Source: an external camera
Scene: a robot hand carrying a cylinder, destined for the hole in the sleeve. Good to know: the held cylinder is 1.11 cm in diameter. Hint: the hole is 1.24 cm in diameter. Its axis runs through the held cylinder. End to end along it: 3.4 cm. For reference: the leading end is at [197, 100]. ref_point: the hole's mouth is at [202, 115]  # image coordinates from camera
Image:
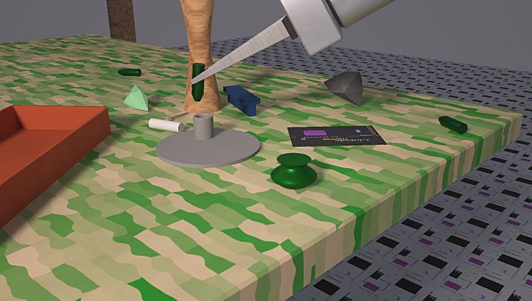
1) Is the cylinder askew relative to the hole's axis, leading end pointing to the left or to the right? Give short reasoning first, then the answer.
Leading end at [197, 100]
30 mm back along its center line: [198, 68]
If it were straight, that would be at [195, 68]
The difference has a component of 3.2 px to the right
At about 1.14 px/mm, that's 3.2 / 1.14 = 2.8 mm
Its upper end leans asin(2.8 / 30) = 5° that way, so its leading end points to the left
=> left
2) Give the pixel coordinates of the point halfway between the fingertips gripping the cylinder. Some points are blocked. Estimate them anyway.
[193, 80]
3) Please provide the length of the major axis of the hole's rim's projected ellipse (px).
14 px
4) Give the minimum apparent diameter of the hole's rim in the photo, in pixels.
4 px
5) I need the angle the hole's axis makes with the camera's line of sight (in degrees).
73°
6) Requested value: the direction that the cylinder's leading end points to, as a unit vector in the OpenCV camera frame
[-0.09, 0.93, 0.35]
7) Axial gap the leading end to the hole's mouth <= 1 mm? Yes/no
no
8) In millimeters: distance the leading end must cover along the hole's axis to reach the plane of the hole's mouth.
13.9 mm
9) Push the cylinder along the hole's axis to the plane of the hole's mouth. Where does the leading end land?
[198, 115]
